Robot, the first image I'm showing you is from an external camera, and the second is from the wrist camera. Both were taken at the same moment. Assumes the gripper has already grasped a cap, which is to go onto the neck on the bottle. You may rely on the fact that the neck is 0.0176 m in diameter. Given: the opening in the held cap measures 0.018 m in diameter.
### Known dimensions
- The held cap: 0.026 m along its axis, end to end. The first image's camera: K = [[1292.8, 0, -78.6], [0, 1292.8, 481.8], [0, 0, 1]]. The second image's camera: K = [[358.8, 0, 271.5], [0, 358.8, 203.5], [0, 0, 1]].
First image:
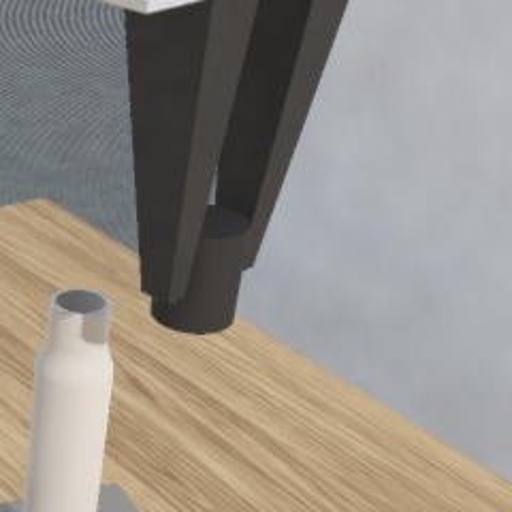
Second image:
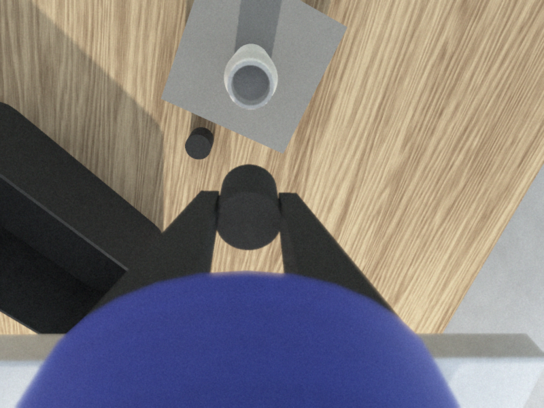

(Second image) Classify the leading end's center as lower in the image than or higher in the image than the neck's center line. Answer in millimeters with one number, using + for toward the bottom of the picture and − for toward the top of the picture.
38
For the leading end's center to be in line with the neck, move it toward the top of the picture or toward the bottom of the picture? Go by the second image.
up
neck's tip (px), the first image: [80, 301]
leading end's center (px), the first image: [191, 315]
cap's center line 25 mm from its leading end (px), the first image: [205, 225]
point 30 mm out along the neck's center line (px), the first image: [91, 200]
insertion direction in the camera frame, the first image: [-0.02, 0.82, 0.57]
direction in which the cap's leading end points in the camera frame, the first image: [-0.02, 0.82, 0.57]
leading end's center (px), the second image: [249, 190]
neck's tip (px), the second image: [250, 85]
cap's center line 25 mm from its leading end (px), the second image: [248, 220]
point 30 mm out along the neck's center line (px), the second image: [250, 99]
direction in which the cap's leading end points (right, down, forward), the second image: [-0.05, -0.43, 0.90]
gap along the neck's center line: 11 mm
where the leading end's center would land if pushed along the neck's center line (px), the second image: [249, 179]
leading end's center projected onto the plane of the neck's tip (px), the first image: [185, 351]
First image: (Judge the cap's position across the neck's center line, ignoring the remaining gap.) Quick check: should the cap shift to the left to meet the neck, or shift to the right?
It should shift to the left.
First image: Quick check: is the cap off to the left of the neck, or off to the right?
It's off to the right.
